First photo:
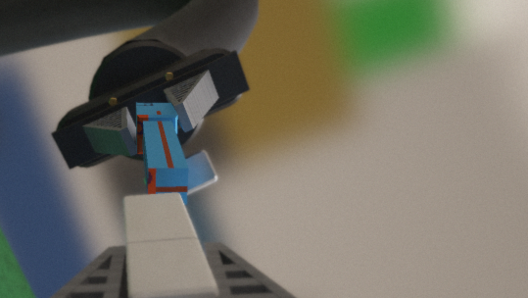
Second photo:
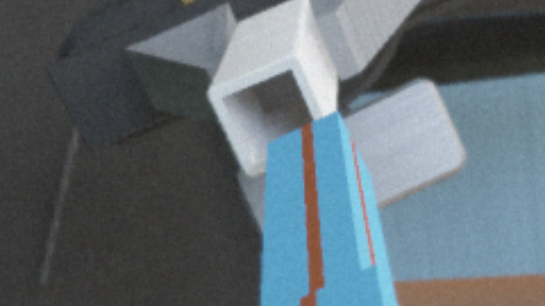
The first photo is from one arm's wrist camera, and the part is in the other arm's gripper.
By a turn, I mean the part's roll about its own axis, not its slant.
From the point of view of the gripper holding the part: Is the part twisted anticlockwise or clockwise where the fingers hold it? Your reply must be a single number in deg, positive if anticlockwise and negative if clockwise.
24
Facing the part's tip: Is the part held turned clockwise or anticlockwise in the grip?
clockwise
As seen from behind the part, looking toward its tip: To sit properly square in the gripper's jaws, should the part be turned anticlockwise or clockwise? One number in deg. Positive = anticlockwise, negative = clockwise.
-24
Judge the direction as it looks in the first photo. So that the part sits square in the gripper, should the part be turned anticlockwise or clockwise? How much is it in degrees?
24 deg anticlockwise
